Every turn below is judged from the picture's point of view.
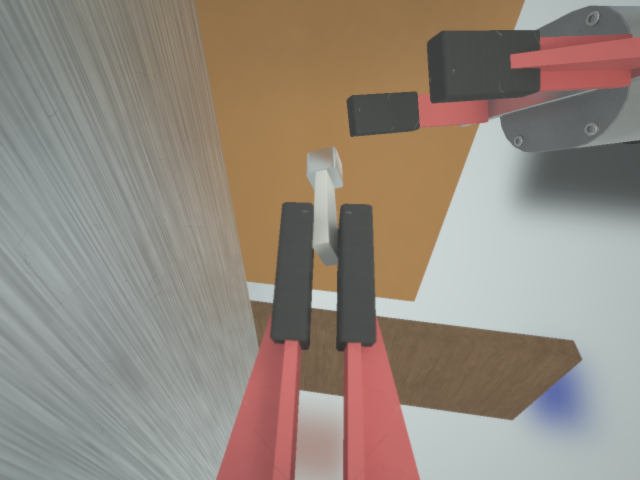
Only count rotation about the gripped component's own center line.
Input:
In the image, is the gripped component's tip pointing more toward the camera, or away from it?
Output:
Away
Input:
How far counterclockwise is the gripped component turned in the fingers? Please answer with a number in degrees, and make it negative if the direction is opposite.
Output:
18.4
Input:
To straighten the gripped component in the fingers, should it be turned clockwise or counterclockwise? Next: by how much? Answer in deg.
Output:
Clockwise, 18.4°
